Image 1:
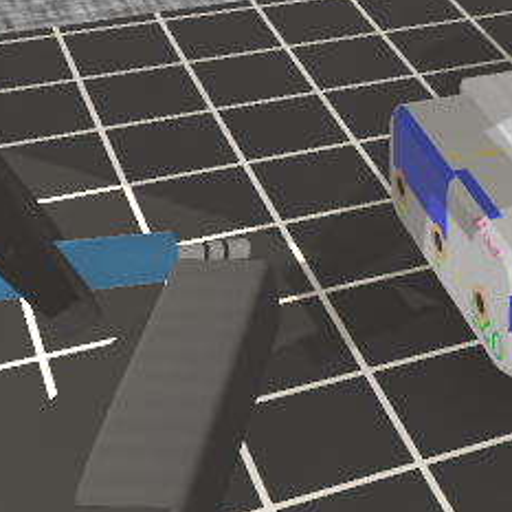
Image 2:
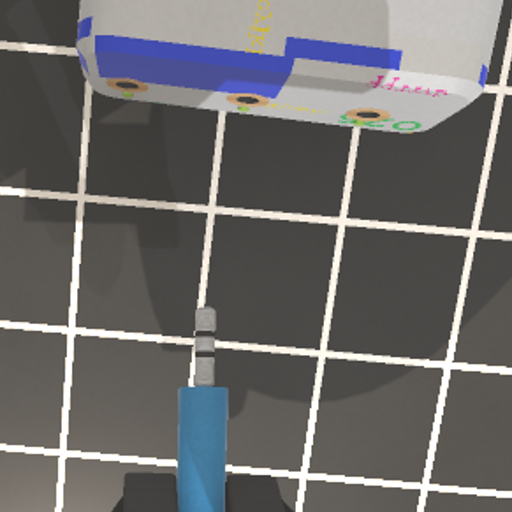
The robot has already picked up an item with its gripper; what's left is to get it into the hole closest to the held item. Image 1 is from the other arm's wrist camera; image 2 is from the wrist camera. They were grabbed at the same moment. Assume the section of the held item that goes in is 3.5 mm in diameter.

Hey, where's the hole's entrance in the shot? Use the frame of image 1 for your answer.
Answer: (438, 241)
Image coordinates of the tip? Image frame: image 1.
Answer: (248, 247)
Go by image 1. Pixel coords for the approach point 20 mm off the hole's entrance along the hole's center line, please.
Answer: (337, 262)
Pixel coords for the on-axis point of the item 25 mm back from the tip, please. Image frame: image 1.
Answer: (107, 262)
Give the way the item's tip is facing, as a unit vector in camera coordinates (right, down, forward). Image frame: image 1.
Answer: [0.83, -0.10, 0.55]
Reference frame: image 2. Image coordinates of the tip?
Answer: (205, 308)
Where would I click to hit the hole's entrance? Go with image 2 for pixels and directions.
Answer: (247, 100)
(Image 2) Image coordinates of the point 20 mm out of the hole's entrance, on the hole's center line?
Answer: (229, 221)
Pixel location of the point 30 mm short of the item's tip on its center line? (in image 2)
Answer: (201, 478)
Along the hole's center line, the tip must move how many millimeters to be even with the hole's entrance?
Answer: 35.5 mm
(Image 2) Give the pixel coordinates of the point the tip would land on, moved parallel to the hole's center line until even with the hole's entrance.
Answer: (236, 88)
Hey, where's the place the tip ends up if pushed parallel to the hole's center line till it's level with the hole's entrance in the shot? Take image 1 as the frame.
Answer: (433, 210)
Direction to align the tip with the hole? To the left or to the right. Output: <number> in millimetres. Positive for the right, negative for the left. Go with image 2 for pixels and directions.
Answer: 2.1
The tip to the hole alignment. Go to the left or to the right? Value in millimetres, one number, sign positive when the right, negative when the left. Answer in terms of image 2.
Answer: 2.1
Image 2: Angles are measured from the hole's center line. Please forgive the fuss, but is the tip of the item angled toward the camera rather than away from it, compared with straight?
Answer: No
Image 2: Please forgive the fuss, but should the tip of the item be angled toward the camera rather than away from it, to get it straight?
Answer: Yes
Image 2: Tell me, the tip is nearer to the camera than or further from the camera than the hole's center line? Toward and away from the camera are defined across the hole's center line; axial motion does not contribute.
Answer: nearer
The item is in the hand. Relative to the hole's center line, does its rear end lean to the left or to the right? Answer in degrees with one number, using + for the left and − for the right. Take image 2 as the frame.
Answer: -7
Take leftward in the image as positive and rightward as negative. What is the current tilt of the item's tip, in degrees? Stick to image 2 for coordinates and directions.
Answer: 7°
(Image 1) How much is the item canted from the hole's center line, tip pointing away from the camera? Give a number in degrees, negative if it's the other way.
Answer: 11
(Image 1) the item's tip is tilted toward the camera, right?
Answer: no
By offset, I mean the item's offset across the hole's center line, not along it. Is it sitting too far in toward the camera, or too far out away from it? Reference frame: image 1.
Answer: Too far in toward the camera
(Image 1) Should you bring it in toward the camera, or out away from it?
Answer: Out away from it
